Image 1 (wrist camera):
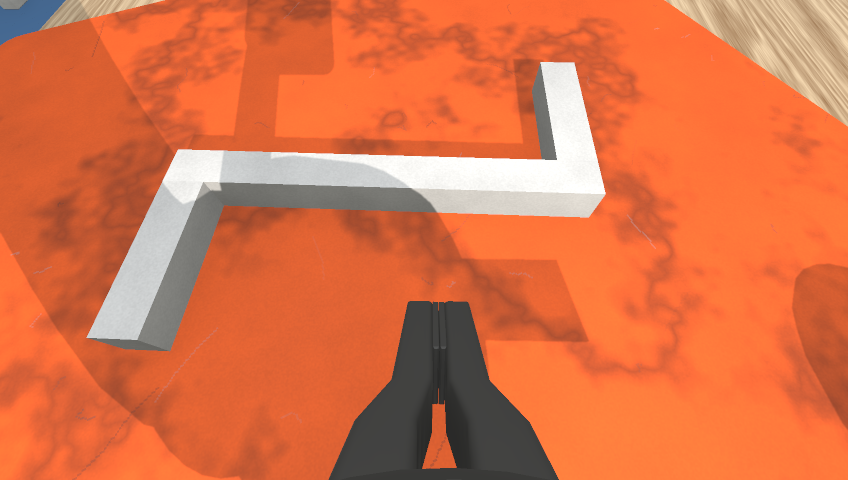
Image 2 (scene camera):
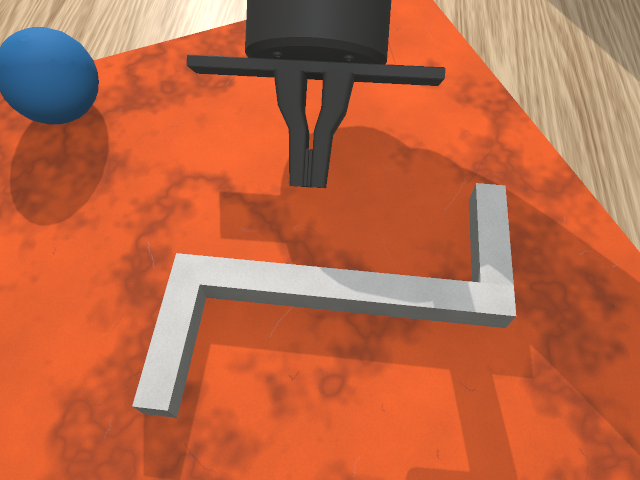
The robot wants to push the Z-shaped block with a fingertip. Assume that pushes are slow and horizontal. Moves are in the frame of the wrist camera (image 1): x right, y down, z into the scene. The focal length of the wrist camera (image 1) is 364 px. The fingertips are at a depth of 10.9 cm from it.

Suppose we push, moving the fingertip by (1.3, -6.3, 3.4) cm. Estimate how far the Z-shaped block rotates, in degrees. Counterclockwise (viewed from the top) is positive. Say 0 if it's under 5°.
13

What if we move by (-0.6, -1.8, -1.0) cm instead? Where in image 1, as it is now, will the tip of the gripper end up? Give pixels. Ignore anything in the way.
(418, 269)

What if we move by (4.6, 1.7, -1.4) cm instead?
(615, 407)

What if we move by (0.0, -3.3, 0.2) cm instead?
(437, 219)
